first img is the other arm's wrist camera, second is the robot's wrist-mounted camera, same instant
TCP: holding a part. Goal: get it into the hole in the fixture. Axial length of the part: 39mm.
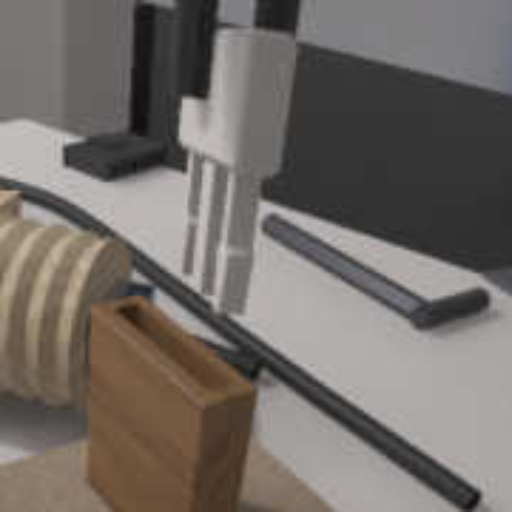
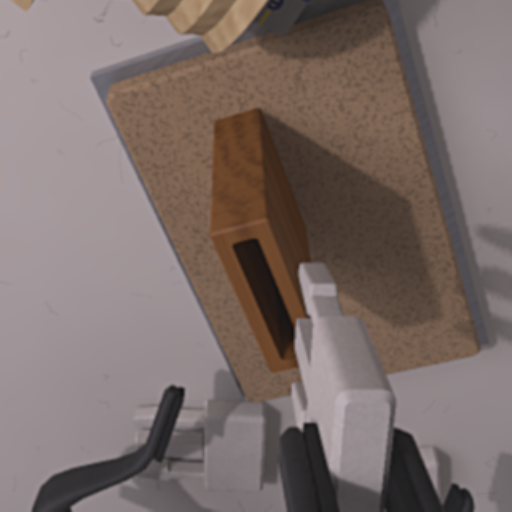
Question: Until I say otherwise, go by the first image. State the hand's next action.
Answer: Tilt the part's back end 12° to the near side, pivoting on its leading end. Twist it 21° counterclockwise, as seen from its back end. Shift the part 5.4 mm left and 3.4 mm to the near side. Then guide it straight in.

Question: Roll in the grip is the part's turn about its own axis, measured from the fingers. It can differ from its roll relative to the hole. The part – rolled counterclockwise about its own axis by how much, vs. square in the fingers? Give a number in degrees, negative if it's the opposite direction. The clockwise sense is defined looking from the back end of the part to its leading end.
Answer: 0
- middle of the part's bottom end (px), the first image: (208, 291)
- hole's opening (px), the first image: (170, 344)
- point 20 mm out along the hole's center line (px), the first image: (180, 232)
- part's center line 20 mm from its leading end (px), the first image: (222, 165)
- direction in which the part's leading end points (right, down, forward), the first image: [-0.12, 0.90, 0.43]
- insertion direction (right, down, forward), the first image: [-0.12, 0.79, 0.60]
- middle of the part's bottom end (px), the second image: (308, 331)
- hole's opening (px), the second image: (270, 301)
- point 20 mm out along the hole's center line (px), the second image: (275, 387)
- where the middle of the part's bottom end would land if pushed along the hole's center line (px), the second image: (303, 296)
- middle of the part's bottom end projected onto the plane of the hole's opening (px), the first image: (202, 338)
